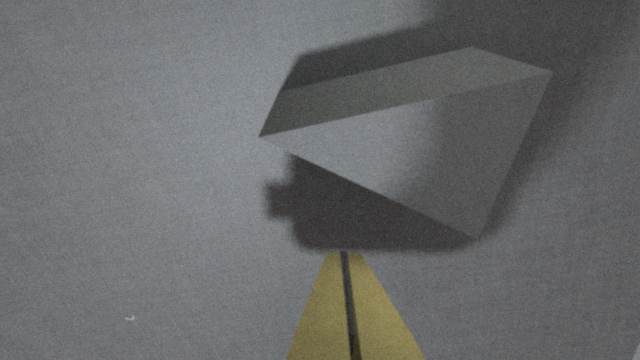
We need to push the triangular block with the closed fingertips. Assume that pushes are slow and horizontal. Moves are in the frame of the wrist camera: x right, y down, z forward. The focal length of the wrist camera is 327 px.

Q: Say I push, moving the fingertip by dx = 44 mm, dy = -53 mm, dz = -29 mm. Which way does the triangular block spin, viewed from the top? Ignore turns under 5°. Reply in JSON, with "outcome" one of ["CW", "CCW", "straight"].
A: {"outcome": "CCW"}
